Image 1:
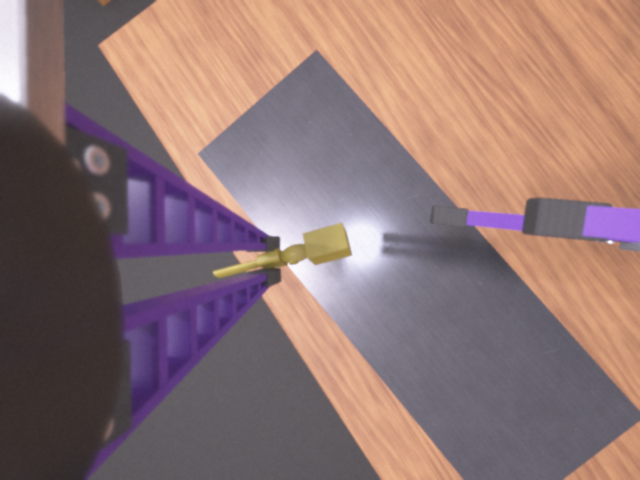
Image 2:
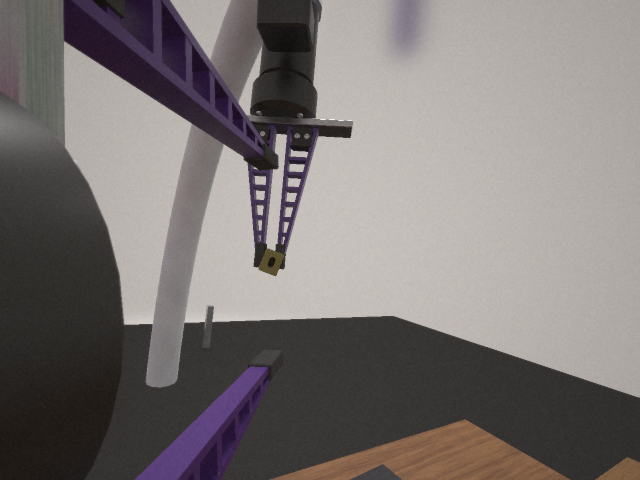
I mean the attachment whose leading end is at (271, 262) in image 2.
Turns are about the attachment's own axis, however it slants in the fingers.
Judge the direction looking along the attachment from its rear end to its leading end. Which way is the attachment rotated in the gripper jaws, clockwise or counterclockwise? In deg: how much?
counterclockwise, 17°

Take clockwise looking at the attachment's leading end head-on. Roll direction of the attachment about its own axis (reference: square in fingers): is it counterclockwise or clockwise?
clockwise
